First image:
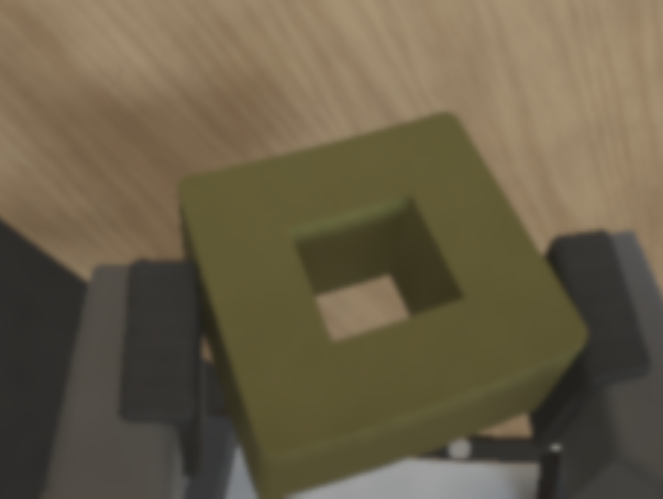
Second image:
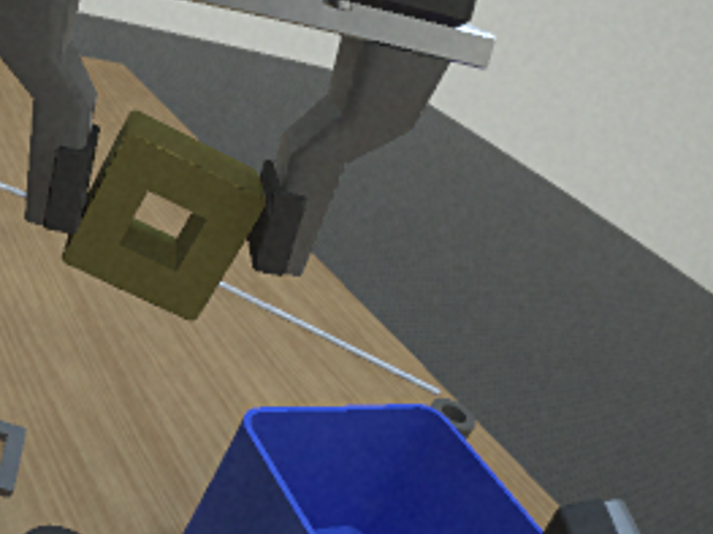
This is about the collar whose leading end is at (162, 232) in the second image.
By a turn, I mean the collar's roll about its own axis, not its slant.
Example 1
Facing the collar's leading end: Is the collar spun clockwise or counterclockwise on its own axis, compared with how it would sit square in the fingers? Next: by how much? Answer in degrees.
15° clockwise
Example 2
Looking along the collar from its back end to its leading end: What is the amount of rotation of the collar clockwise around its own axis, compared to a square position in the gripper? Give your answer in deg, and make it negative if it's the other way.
-15
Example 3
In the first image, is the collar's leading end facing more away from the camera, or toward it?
Away
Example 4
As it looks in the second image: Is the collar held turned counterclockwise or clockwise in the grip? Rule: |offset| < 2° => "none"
Clockwise
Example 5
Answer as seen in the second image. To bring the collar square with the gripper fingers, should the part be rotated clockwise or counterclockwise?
Counterclockwise
